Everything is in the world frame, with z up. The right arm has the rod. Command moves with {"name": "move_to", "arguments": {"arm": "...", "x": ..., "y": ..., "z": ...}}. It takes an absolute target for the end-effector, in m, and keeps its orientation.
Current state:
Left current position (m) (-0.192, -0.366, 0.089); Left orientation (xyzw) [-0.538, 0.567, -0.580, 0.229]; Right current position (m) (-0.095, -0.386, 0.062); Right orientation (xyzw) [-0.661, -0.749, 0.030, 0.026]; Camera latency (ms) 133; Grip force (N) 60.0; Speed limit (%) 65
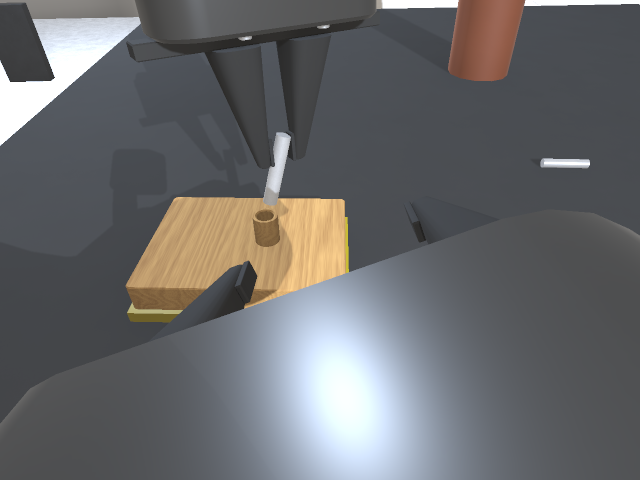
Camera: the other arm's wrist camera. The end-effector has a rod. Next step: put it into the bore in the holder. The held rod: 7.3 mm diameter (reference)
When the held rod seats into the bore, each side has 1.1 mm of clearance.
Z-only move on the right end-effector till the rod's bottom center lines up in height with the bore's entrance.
{"name": "move_to", "arguments": {"arm": "right", "x": -0.095, "y": -0.386, "z": 0.051}}
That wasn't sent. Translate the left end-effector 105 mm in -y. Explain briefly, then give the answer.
Now at (-0.192, -0.366, 0.089)
Move by (0.000, -0.105, 0.000)
x: -0.192 + 0.000 = -0.192
y: -0.366 - 0.105 = -0.471
z: 0.089 + 0.000 = 0.089
Final answer: {"name": "move_to", "arguments": {"arm": "left", "x": -0.192, "y": -0.471, "z": 0.089}}
